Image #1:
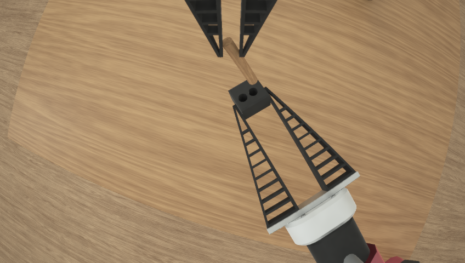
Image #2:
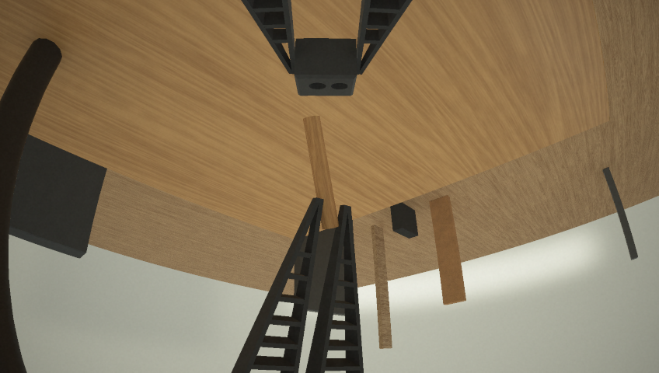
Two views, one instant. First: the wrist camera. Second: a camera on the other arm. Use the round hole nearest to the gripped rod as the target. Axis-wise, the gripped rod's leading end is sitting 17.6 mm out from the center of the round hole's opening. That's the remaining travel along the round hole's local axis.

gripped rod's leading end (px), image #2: [311, 117]
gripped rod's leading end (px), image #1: [253, 80]
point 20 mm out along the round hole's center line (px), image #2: [316, 121]
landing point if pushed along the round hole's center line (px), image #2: [311, 86]
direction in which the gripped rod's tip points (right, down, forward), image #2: [-0.17, -0.98, -0.03]
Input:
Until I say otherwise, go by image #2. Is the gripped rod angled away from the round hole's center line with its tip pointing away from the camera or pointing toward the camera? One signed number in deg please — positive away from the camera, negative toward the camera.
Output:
-7
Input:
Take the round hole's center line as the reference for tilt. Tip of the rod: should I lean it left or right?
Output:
Right.
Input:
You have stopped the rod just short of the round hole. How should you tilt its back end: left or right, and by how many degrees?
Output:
Left, 11°
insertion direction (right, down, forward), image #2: [0.00, -0.99, 0.10]
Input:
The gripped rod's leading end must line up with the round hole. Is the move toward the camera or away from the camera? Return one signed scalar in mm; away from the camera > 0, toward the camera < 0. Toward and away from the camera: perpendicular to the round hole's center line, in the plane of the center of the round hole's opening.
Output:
-1.2
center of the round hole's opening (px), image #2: [317, 86]
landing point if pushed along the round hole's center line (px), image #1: [255, 89]
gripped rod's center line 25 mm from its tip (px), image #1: [243, 65]
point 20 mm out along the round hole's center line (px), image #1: [250, 81]
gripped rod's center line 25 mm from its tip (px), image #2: [319, 164]
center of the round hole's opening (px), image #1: [253, 91]
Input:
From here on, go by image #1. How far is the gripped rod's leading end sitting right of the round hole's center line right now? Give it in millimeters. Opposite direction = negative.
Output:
+2.5
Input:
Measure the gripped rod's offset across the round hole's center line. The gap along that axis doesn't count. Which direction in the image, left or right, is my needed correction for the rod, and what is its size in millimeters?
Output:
Left, 2.5 mm
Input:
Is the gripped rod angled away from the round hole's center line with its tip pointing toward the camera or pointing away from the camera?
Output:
toward
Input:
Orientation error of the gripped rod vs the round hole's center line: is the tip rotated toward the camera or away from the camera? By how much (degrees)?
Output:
4° toward
